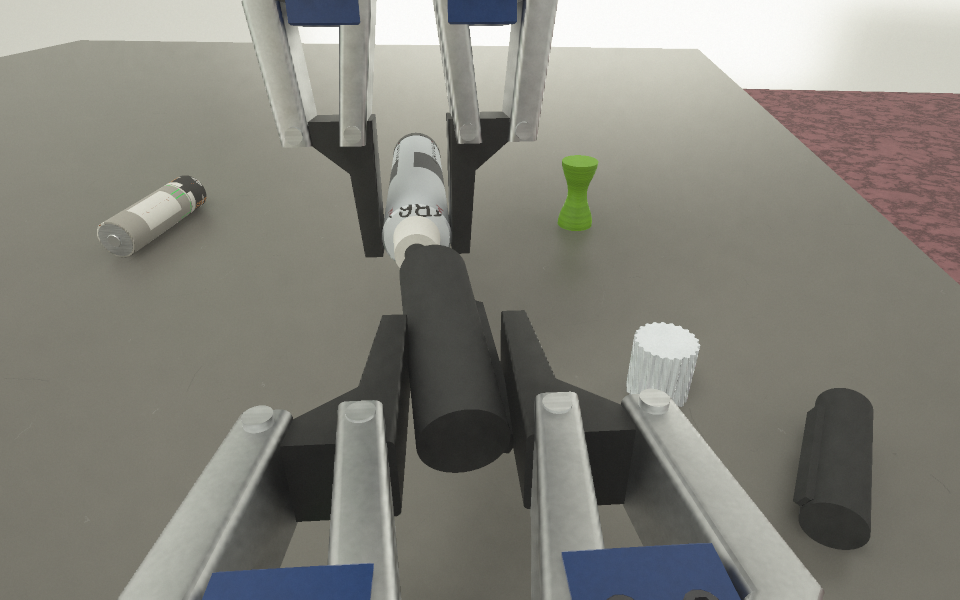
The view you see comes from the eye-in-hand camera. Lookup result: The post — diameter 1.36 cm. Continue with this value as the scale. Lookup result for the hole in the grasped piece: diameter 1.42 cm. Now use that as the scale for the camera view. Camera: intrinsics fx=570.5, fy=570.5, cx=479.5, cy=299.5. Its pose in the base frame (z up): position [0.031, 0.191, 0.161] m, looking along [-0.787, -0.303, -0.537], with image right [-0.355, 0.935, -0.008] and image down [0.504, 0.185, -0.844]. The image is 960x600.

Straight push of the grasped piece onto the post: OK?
Not yet. Tilt the grasped piece's rear end 4° left and 9° towards the camera, pivoting on its leading end. Shift the grasped piece 4.0 mm left and 1.1 mm away from the camera. Then push it straight on.
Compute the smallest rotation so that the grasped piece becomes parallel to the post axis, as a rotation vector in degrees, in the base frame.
[4, -8, -4]
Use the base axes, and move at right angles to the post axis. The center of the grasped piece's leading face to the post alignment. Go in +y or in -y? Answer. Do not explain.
-y
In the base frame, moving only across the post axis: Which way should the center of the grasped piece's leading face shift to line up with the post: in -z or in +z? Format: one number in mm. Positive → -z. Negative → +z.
0.9
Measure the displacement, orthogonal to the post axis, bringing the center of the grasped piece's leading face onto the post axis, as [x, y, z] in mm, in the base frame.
[1.9, -3.6, -0.9]
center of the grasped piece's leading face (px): [433, 272]
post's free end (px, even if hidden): [417, 267]
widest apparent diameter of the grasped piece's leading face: 67 px
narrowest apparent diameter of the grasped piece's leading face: 55 px
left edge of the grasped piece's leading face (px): [399, 275]
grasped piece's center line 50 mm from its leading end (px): [460, 425]
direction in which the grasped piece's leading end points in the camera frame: [-0.17, -0.59, 0.79]
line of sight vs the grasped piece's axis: 34°
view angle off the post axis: 24°
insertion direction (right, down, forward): [-0.10, -0.46, 0.88]
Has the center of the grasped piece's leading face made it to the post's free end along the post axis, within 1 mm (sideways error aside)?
no
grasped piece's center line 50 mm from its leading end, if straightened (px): [440, 394]
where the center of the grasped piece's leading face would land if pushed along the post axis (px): [432, 263]
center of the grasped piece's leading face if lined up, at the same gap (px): [417, 277]
